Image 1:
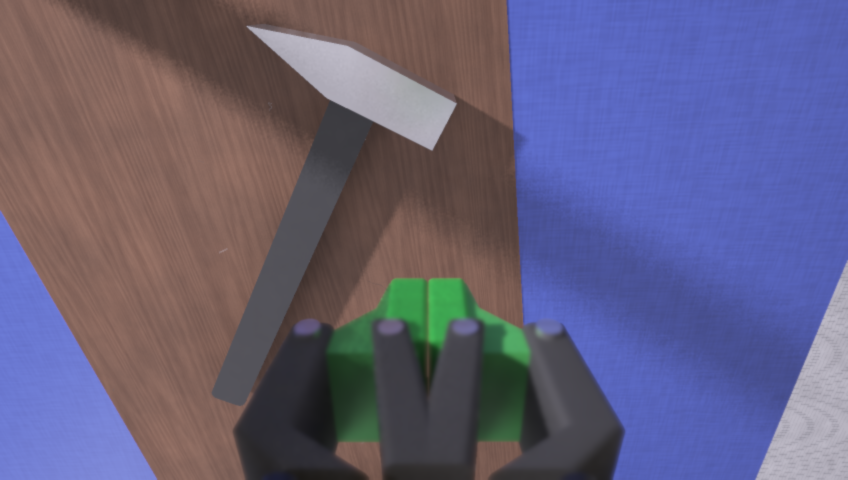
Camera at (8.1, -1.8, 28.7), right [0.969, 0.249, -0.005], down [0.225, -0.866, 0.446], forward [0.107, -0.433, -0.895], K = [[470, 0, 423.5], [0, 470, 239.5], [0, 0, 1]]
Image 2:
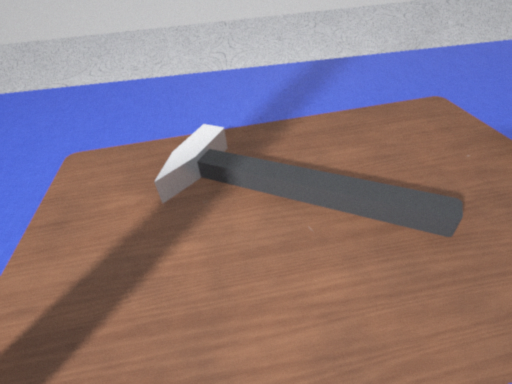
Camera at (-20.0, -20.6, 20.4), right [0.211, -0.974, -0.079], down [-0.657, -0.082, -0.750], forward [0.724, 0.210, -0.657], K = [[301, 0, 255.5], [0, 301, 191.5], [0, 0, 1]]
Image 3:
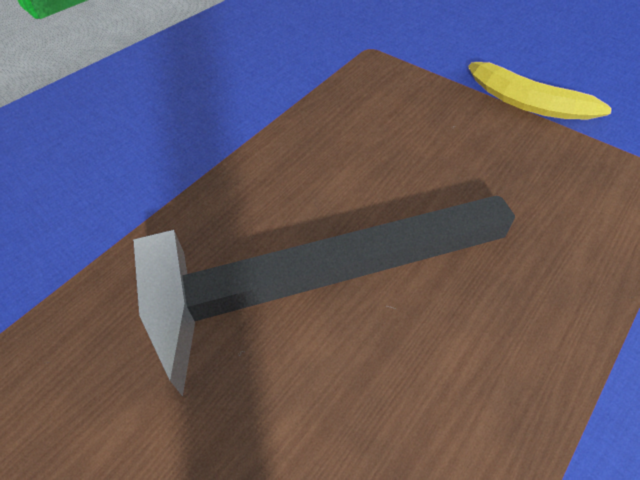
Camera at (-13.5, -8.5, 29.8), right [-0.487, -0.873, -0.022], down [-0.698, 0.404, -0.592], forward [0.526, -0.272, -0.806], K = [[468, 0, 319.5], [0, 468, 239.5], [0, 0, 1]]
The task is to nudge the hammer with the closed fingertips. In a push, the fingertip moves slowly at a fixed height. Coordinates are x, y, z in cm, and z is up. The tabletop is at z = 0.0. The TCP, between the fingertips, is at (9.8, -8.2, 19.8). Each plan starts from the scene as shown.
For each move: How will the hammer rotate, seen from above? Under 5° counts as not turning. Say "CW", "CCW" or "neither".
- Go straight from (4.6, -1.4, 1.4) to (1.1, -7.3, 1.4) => CCW
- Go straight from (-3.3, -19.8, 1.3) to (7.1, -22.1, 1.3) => CCW
